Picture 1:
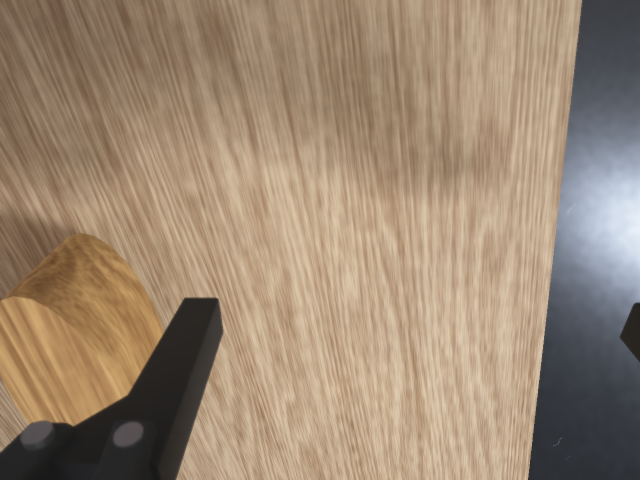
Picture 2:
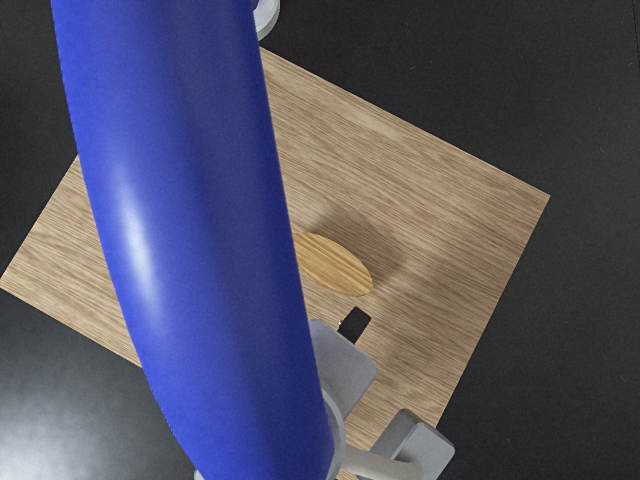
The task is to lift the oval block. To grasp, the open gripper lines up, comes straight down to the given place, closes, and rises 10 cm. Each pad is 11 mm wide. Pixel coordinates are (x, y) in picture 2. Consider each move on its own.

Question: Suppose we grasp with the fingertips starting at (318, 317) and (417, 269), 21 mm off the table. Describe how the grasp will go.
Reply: A finger catches its edge, and pushes it aside.

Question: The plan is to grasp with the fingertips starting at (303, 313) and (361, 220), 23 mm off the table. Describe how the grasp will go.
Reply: It's held firmly, and lifts cleanly.

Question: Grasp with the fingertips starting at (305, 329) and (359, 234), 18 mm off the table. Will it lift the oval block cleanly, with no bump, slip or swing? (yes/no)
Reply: yes

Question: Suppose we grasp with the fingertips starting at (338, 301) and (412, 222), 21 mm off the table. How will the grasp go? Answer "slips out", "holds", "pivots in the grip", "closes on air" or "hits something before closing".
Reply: slips out

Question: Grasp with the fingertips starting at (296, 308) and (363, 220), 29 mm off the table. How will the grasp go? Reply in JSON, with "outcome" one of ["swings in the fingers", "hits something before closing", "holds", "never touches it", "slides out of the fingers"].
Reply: {"outcome": "holds"}

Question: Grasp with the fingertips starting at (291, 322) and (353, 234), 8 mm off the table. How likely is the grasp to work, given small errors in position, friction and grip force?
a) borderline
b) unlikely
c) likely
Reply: c

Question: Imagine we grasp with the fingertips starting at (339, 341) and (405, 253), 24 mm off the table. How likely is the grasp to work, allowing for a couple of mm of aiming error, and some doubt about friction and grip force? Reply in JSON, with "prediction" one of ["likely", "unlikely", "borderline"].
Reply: {"prediction": "unlikely"}

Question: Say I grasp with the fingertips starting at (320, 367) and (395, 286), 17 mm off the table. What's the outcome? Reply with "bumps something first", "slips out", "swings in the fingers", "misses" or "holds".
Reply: misses

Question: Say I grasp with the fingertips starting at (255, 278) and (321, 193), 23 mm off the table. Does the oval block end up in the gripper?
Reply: No.

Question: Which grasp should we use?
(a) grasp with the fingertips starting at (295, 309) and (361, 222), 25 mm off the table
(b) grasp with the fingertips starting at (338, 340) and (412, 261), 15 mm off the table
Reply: (a)
